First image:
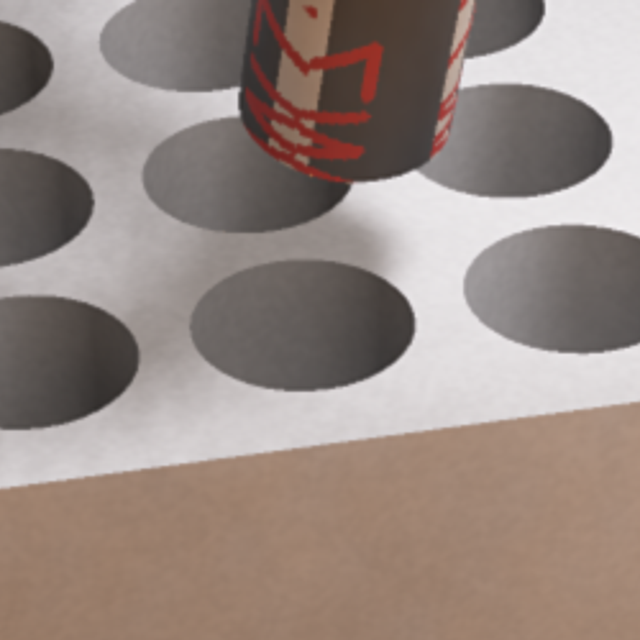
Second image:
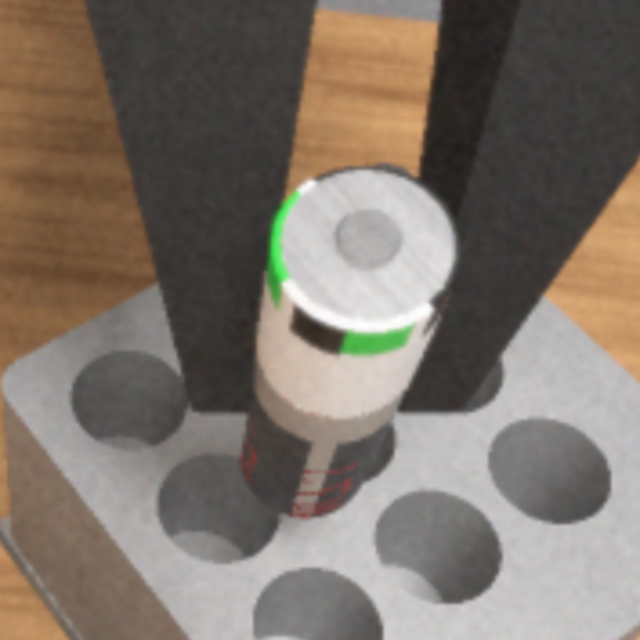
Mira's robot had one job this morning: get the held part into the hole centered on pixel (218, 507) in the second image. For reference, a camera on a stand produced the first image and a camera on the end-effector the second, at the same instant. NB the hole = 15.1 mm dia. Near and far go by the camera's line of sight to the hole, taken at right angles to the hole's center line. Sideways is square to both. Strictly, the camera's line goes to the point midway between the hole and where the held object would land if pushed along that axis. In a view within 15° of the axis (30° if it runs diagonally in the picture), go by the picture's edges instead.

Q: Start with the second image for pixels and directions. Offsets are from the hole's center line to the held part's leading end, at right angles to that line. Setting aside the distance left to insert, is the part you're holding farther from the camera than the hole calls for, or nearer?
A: Farther
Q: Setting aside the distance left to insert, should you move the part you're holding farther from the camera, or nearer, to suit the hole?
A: Nearer
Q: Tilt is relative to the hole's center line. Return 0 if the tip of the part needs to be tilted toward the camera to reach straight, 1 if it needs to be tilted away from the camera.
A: 0
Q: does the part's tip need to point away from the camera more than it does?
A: no
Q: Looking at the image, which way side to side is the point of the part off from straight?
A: Right
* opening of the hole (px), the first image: [302, 324]
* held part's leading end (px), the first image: [344, 113]
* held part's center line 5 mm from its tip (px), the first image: [353, 55]
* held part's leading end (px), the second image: [303, 459]
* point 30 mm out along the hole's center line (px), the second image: [253, 372]
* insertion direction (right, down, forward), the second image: [0.00, 0.51, 0.86]
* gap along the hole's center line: 11.5 mm
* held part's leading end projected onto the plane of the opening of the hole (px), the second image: [286, 504]
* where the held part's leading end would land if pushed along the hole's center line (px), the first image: [343, 256]
